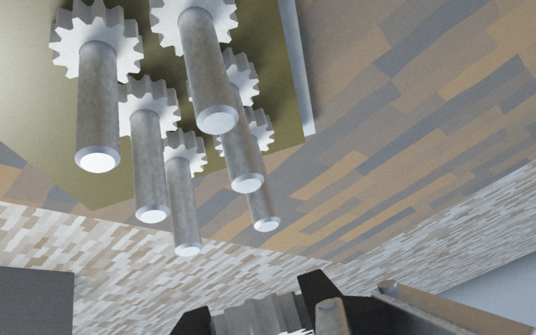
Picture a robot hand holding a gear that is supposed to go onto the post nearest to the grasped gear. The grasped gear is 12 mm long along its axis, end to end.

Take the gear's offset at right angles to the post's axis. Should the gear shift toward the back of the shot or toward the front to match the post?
Toward the front
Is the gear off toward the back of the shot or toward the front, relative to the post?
Toward the back
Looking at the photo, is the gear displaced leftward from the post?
Yes
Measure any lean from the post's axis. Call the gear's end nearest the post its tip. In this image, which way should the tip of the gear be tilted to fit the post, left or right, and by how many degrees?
Right, 2 degrees
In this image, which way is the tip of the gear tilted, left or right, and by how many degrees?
Left, 2 degrees
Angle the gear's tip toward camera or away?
away
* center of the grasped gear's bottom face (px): (256, 310)
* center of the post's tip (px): (248, 186)
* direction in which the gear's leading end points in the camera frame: [-0.27, -0.81, 0.52]
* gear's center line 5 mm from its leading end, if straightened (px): (260, 325)
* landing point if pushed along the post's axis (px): (232, 201)
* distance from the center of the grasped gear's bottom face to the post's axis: 11.3 mm
